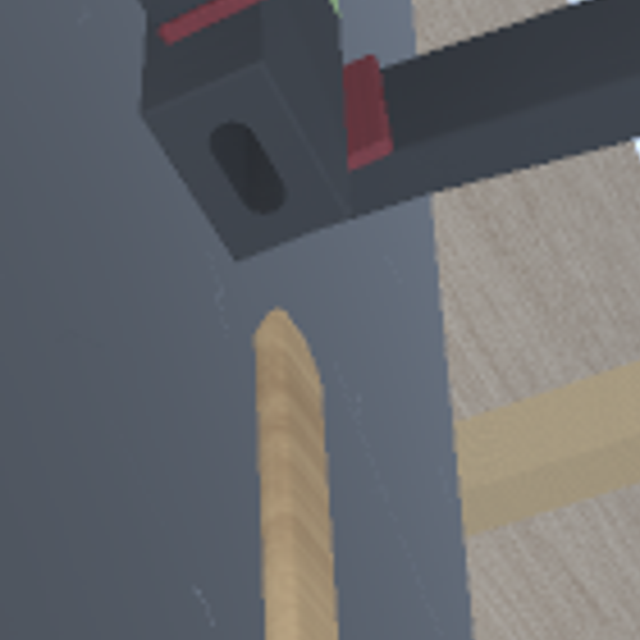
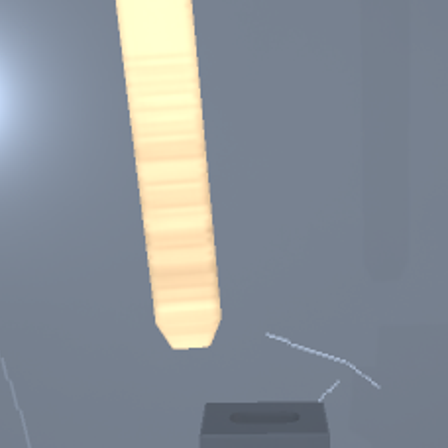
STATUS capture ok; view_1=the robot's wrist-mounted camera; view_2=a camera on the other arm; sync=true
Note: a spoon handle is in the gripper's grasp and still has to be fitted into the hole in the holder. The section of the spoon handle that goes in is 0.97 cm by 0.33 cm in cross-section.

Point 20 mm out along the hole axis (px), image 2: [262, 289]
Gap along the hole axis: 11.1 mm
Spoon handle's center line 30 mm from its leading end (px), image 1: [299, 574]
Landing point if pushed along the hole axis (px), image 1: [285, 257]
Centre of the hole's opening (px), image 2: [264, 417]
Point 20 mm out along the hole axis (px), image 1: [248, 304]
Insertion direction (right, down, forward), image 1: [-0.04, -0.76, 0.65]
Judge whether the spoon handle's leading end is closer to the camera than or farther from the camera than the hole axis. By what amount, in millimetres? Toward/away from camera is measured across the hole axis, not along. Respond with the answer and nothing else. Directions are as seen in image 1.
Farther, 10.3 mm
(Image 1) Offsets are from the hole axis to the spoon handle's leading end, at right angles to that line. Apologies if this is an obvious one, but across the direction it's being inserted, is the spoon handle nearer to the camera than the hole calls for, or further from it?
further
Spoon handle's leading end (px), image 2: [191, 345]
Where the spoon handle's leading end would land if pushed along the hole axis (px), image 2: [194, 414]
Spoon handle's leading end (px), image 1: [286, 330]
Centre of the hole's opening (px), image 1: [248, 169]
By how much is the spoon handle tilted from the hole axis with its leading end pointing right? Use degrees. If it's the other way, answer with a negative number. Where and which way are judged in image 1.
-1
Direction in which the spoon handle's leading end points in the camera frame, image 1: [-0.06, -0.79, 0.61]
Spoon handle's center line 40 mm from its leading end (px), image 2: [159, 57]
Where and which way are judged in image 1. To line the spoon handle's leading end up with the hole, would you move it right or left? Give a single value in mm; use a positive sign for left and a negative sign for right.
3.5
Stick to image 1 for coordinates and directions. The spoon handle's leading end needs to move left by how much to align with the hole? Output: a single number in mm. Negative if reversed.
3.5
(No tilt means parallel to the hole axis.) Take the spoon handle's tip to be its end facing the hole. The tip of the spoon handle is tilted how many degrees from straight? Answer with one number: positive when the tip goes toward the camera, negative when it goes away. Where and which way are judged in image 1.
+3°
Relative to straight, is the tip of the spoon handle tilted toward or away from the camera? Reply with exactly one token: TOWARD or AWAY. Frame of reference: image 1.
TOWARD
